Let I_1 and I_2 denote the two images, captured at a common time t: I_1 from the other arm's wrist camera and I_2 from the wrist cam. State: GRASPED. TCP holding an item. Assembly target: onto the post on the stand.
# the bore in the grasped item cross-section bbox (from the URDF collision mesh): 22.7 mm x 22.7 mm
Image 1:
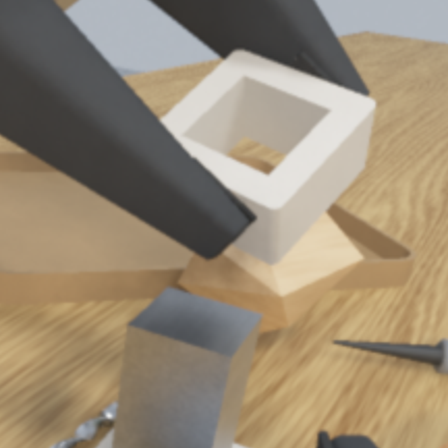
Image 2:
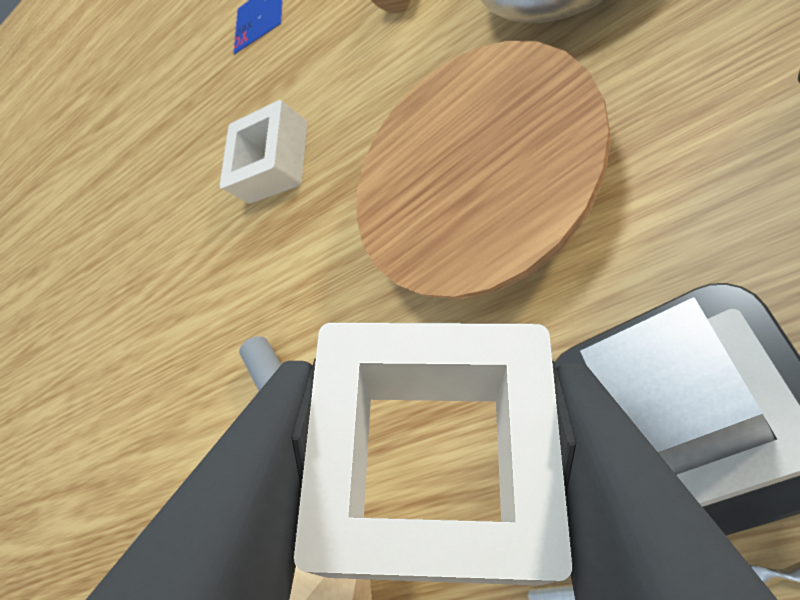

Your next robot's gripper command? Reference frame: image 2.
Tilt the item's rear end 19° toward the bottom of the picture and 26° to the far side, pivoting on its lower end. Turn it 17° counterclockwise, as seen from its rear end. Shift the item 27 mm toward the top of the picture and 27 mm to the near side. Then slide it straight on.
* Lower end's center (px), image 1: x=254, y=183
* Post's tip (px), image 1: x=197, y=319
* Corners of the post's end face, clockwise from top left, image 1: x=127, y=324, x=168, y=287, x=263, y=314, x=231, y=357
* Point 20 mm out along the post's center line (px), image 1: x=214, y=226
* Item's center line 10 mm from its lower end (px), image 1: x=255, y=150
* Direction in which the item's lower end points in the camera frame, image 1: [0.17, 0.52, 0.84]
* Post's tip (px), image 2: x=662, y=379
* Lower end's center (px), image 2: x=432, y=464
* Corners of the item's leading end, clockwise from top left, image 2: x=336, y=364, x=531, y=366, x=549, y=585, x=317, y=577
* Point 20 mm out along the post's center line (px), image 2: x=635, y=354
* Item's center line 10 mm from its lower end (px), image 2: x=432, y=450
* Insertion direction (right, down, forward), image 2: [0.56, 0.29, 0.78]
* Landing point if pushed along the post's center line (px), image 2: x=481, y=470
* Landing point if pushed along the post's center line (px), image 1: x=239, y=258
